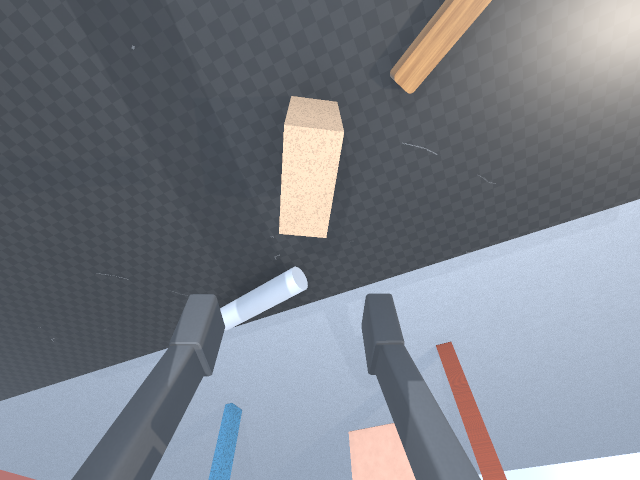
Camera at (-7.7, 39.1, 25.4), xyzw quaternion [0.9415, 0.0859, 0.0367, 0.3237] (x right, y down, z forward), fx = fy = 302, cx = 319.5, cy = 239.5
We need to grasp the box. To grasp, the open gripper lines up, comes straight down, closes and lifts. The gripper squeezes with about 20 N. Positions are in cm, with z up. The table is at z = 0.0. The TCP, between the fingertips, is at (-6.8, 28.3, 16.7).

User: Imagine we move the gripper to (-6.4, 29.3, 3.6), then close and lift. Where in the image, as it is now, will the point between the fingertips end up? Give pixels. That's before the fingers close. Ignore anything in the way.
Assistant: (308, 167)

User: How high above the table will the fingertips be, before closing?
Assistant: 3.6 cm

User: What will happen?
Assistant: It's held firmly, and lifts cleanly.

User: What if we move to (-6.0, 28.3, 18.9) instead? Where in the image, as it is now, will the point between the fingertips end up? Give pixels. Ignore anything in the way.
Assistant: (309, 358)

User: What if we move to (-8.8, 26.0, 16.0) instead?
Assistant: (247, 324)
